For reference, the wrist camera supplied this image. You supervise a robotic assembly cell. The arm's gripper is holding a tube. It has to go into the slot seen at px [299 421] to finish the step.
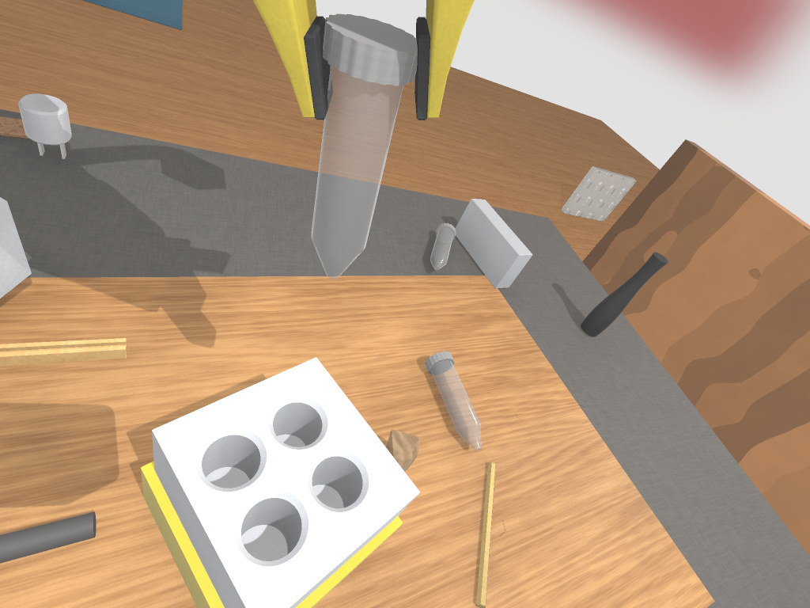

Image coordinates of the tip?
(332, 274)

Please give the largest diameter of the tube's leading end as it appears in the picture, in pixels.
13

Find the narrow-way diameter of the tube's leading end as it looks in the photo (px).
9

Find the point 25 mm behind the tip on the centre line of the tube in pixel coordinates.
(344, 206)

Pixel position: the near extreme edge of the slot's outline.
(291, 443)

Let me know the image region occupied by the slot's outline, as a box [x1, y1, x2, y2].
[273, 400, 323, 444]

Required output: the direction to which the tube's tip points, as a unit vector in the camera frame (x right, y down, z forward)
[-0.25, 0.68, 0.69]

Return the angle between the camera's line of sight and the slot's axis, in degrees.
30

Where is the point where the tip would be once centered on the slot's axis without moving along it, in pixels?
(344, 305)

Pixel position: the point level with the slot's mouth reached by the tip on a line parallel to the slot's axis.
(292, 393)

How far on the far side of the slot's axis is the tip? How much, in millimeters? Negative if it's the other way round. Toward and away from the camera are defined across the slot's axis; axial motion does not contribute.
11

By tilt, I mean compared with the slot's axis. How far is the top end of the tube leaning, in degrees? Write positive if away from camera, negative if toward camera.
-3°

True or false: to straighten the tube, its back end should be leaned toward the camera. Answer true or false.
false

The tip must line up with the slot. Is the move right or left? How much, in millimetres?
6 mm right

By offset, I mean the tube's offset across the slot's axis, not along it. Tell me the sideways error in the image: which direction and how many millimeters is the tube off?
Left, 6 mm

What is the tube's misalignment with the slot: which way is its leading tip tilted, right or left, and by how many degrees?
Right, 6 degrees
